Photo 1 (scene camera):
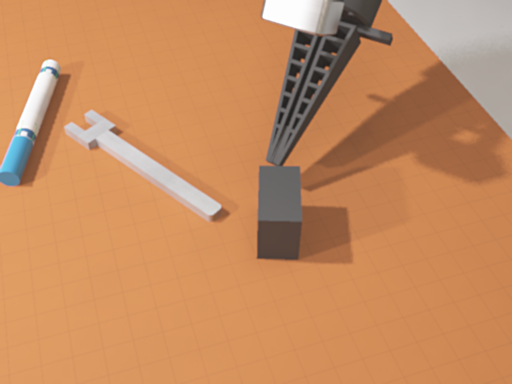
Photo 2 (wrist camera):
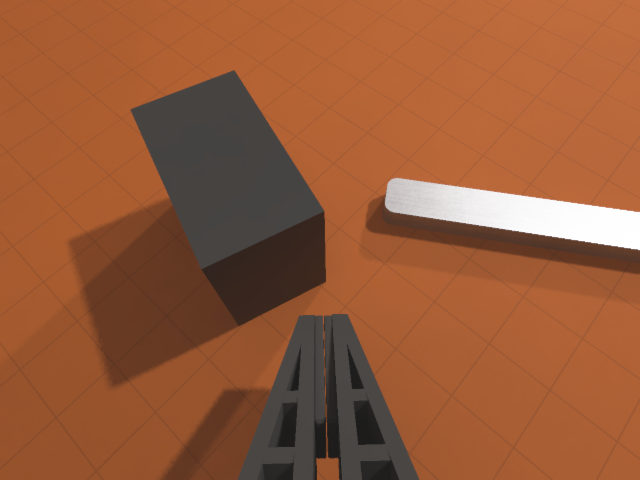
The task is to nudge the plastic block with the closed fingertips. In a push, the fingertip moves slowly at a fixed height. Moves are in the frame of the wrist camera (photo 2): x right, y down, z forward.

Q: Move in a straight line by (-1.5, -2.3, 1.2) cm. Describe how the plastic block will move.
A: It slides along with almost no turn.

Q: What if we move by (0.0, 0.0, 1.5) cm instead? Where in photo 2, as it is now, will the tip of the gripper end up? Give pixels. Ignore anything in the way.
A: (323, 319)

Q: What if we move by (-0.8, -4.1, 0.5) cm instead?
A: (291, 158)
